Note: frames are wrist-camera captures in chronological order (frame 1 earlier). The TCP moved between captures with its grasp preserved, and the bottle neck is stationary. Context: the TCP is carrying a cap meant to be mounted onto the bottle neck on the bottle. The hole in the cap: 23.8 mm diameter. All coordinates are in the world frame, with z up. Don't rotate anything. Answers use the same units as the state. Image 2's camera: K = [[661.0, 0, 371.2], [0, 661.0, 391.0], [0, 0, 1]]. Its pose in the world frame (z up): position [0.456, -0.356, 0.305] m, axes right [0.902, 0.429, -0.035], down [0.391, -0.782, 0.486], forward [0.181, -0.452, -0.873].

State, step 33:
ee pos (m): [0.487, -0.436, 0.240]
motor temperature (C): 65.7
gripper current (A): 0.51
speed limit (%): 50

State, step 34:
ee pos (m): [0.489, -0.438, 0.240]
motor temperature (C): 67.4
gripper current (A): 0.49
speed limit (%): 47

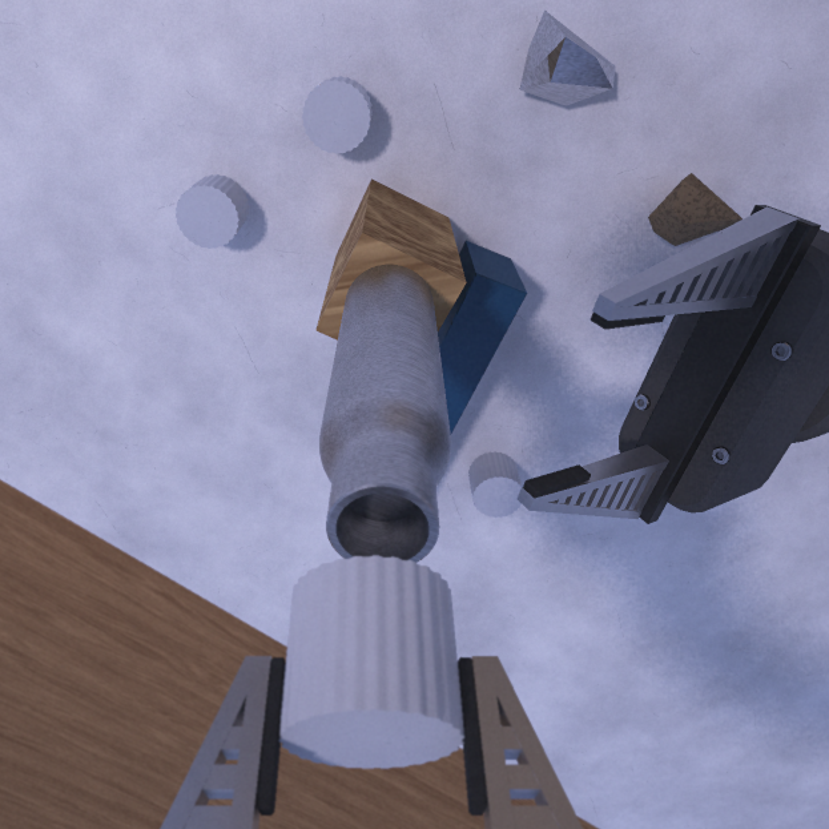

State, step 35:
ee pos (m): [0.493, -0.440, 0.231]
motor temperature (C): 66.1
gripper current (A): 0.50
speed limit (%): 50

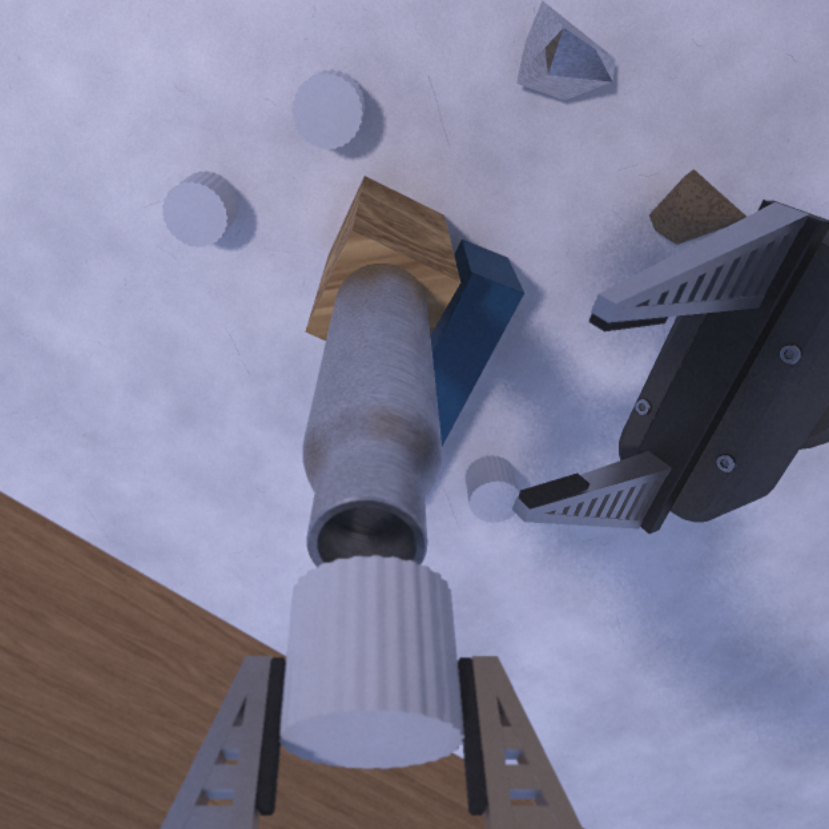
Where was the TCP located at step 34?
[0.489, -0.438, 0.240]

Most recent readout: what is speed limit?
50%
